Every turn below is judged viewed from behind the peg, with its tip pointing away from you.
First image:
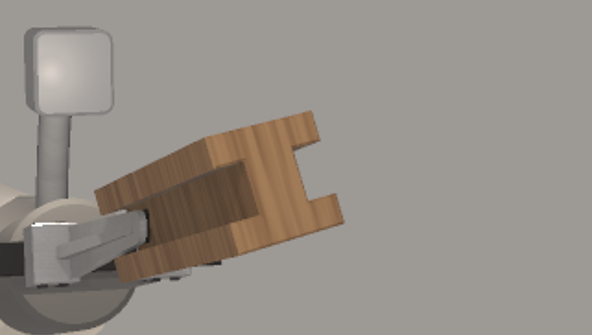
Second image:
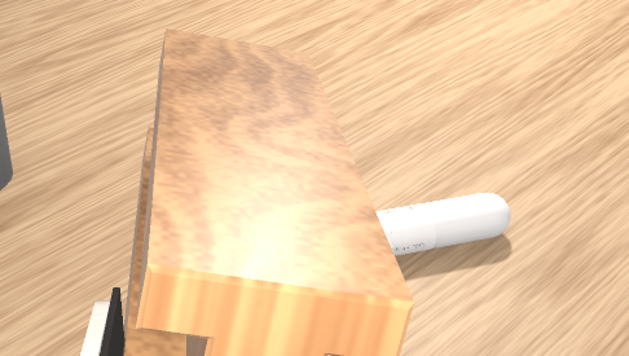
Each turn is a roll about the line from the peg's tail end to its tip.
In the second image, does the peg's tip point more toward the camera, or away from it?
away
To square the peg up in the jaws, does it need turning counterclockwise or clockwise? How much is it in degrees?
13 degrees counterclockwise
